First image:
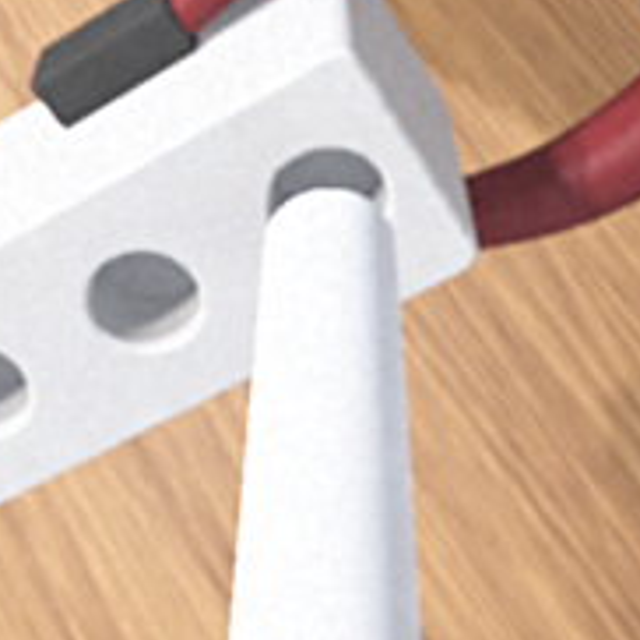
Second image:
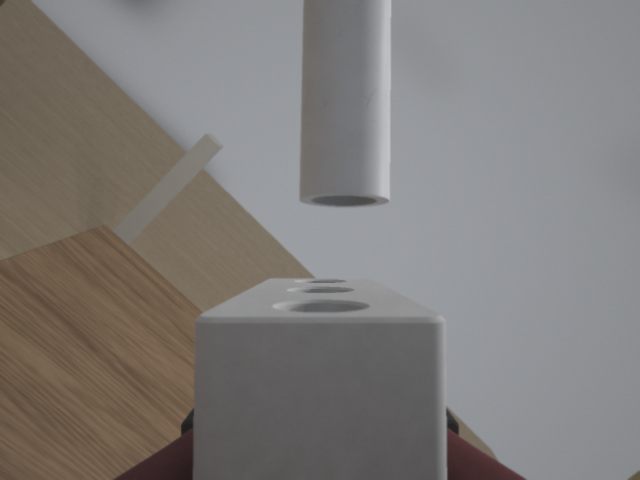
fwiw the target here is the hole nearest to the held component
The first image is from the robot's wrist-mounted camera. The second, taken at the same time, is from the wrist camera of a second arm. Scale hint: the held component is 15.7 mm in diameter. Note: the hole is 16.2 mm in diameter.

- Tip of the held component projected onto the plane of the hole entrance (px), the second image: (344, 307)
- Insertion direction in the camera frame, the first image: [0.00, -0.53, 0.85]
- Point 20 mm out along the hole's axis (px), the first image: (333, 285)
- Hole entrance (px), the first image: (329, 203)
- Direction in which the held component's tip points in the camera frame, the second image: [-0.02, 1.00, -0.06]
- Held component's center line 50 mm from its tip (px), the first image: (327, 535)
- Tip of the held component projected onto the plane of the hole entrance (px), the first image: (327, 173)

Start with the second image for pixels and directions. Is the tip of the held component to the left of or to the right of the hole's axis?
Right

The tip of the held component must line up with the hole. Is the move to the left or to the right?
Left
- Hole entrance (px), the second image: (321, 305)
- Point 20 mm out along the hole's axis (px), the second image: (321, 194)

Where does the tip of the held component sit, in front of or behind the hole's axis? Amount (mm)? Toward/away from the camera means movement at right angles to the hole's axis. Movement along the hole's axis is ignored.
In front, 2 mm
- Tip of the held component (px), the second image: (344, 201)

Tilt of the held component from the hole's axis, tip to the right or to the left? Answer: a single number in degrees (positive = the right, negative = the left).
-1
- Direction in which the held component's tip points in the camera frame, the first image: [0.04, -0.53, 0.85]
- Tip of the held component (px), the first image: (331, 247)
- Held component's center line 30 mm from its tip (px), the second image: (346, 36)

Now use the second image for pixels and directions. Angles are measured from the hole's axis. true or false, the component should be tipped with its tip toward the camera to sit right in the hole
false

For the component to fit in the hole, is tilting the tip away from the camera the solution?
Yes
